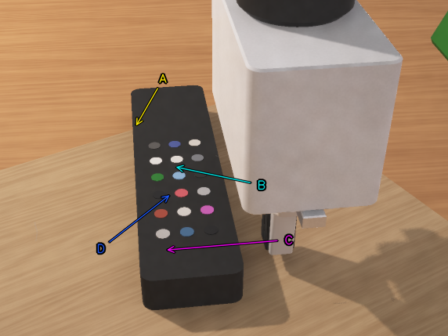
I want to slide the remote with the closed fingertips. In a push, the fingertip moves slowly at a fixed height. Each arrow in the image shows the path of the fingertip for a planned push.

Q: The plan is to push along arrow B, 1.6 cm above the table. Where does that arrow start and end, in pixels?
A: From (250, 182) to (176, 167)

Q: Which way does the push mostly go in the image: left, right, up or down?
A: left

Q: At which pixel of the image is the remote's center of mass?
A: (177, 177)

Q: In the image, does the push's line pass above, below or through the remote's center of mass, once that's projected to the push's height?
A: Through it

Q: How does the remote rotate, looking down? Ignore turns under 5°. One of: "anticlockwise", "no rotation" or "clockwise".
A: no rotation
